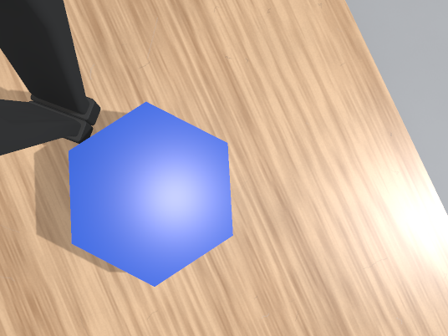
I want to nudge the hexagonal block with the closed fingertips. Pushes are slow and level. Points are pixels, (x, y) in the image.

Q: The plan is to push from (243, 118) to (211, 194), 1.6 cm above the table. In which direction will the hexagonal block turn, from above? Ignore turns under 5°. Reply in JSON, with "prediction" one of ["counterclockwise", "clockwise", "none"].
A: {"prediction": "clockwise"}
